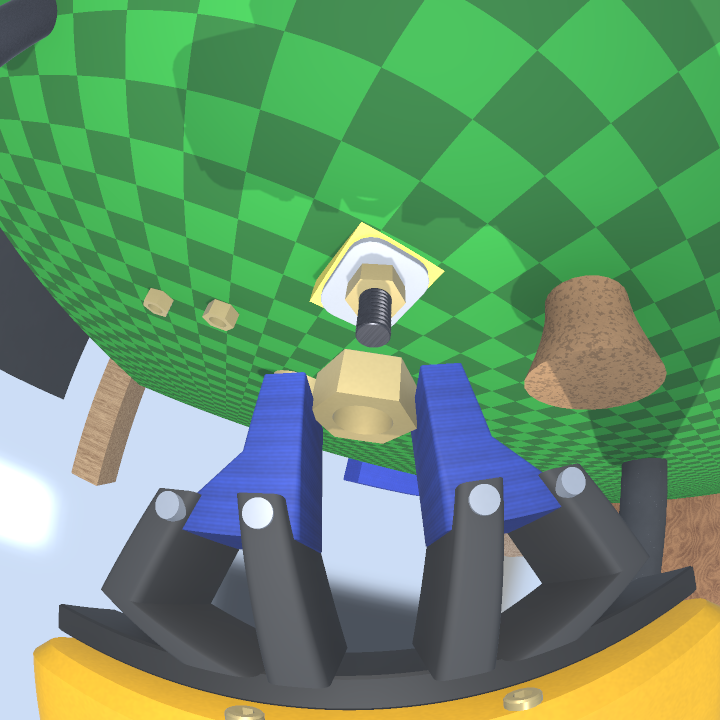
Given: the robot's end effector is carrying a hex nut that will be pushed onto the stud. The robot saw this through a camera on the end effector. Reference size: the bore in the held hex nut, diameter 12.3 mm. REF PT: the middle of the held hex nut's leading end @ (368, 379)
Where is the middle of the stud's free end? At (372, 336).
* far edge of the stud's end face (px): (372, 348)
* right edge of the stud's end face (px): (390, 337)
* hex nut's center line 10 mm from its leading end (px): (362, 420)
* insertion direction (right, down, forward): [0.06, -0.78, 0.62]
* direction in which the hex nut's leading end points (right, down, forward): [0.11, -0.79, 0.61]
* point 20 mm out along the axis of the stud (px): (369, 387)
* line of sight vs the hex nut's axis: 55.3°
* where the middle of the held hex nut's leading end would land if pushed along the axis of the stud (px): (374, 290)

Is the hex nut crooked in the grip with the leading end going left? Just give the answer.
no

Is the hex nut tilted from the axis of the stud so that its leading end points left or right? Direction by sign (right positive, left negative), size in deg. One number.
2.6

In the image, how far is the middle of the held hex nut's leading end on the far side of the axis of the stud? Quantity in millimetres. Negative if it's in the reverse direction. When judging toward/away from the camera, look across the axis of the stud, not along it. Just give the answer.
-18.9

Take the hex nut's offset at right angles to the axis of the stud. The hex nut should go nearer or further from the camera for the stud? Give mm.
Further, 18.9 mm.

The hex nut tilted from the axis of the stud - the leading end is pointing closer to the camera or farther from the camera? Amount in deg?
1.1° closer
